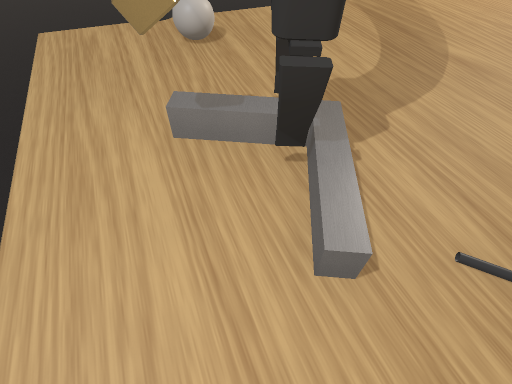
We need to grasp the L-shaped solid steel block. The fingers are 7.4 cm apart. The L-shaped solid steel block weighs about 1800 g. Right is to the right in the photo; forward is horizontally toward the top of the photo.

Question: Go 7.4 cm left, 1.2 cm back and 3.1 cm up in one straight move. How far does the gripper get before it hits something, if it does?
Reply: All the way
